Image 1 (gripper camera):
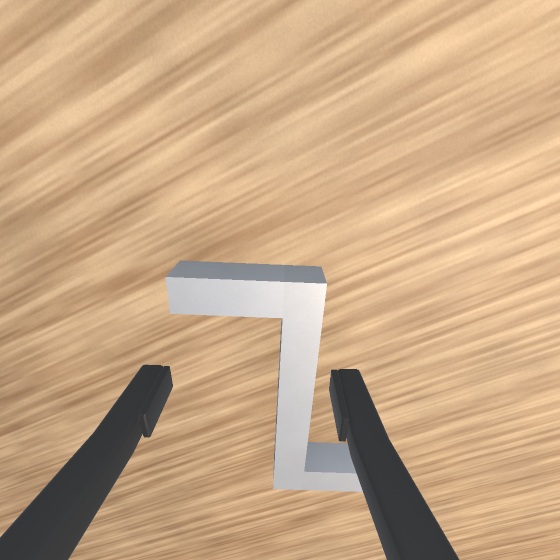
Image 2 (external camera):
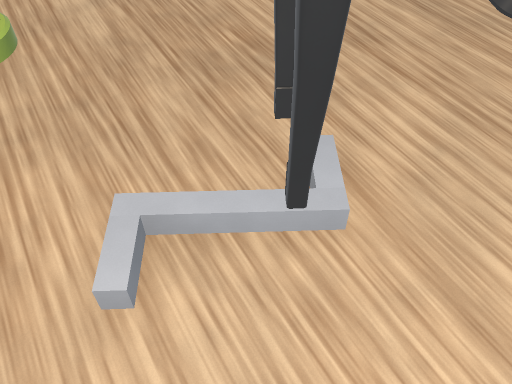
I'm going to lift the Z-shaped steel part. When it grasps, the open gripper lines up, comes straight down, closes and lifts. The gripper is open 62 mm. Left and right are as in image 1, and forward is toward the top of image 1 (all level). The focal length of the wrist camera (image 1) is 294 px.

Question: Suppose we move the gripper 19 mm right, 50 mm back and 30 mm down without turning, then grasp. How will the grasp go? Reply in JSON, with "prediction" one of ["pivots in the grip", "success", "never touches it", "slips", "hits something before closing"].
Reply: {"prediction": "success"}
